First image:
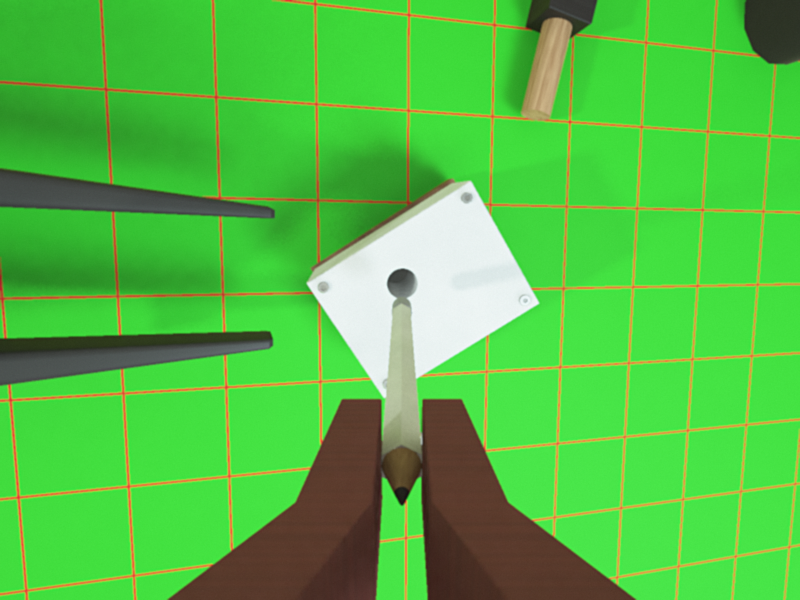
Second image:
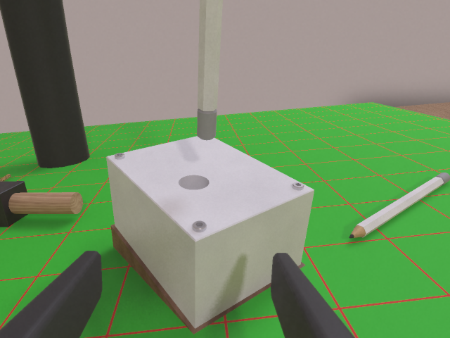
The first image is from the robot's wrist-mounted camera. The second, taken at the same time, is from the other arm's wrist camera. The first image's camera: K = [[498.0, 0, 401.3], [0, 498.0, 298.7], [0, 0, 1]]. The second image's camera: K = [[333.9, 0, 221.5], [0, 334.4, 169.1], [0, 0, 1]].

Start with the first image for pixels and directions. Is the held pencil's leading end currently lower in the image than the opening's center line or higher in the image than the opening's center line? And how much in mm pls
5.3 mm lower

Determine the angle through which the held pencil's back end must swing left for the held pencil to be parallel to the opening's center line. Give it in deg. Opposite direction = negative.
-5

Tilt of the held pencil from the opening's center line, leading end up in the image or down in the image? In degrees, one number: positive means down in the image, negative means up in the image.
-1

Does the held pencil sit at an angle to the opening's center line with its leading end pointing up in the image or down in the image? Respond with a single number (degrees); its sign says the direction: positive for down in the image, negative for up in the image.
-1
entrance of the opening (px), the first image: (402, 283)
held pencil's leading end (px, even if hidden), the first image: (401, 306)
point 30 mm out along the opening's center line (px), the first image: (408, 296)
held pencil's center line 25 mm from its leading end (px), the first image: (401, 321)
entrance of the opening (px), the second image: (193, 182)
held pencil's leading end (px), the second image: (206, 137)
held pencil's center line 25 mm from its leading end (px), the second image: (208, 80)
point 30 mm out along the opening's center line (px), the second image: (193, 121)
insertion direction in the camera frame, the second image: [-0.04, 0.90, 0.44]
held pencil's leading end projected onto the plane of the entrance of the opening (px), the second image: (205, 184)
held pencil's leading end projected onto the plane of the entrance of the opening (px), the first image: (397, 295)

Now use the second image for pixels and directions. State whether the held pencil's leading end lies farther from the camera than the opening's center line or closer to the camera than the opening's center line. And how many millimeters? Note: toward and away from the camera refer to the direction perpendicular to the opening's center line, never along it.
2.0 mm closer
